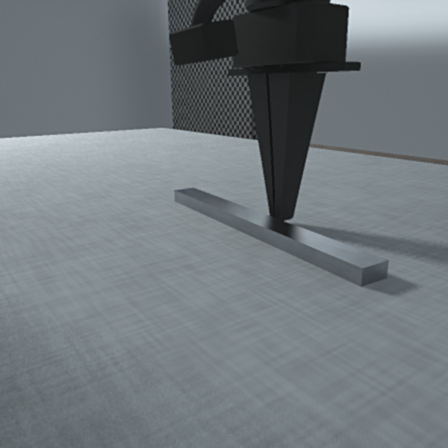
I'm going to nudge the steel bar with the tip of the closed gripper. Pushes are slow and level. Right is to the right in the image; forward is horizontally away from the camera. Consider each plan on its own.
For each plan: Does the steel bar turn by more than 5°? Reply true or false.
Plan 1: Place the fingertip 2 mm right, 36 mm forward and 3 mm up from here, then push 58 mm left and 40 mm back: true
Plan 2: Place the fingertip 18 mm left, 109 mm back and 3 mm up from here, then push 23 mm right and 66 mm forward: true
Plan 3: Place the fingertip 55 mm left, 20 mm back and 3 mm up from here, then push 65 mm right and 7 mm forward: false
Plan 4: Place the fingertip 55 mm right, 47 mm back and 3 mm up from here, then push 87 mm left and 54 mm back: true
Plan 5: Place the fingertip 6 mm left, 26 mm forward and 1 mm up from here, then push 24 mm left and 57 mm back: false
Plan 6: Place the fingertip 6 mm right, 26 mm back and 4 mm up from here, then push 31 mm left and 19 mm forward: false
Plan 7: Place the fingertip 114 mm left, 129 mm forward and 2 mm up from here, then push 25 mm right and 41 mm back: false
